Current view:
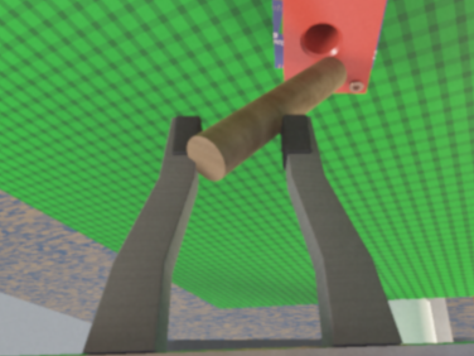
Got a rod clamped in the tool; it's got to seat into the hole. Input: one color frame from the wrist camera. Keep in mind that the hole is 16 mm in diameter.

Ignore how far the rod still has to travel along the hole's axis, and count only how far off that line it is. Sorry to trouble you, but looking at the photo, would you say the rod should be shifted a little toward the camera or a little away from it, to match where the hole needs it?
toward
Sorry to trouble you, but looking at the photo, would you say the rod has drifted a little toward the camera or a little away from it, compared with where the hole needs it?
away
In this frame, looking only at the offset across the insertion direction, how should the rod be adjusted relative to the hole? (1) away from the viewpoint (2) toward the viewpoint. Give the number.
2
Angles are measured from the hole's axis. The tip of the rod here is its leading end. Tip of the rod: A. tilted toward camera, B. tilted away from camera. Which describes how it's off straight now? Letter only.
B
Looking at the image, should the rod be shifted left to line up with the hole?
Yes
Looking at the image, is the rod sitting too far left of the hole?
No
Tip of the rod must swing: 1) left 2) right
1
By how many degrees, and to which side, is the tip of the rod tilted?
27° to the right
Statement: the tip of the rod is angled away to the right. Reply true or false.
true
